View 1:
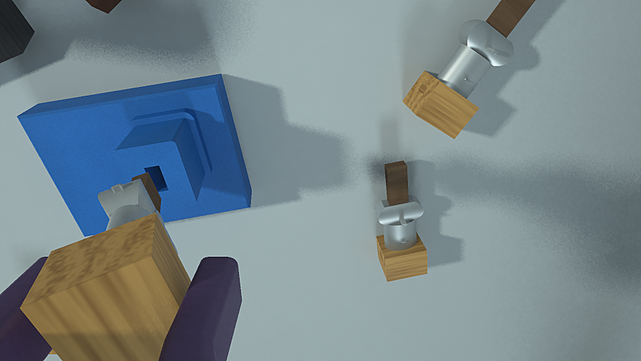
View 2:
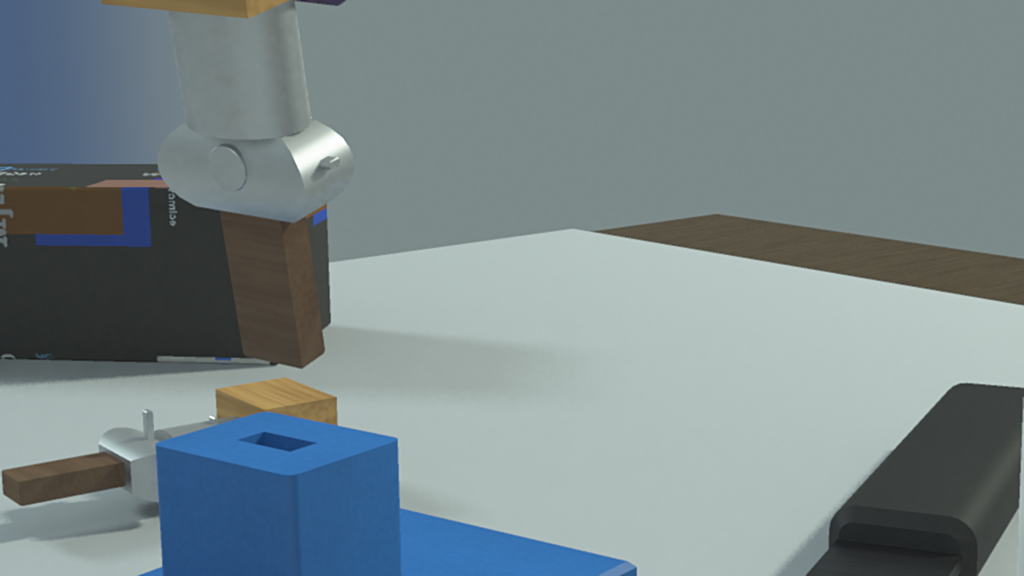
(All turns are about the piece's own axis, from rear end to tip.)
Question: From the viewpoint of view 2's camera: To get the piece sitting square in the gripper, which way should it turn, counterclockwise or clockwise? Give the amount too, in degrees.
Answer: 14.6 degrees clockwise

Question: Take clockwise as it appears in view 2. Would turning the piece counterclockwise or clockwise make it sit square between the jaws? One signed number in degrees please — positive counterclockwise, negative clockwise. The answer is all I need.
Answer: -14.6

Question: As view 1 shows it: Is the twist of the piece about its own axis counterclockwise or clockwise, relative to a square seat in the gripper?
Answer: Counterclockwise

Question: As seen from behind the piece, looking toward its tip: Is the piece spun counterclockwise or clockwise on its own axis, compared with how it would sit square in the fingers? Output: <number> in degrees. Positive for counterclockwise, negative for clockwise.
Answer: 14.6
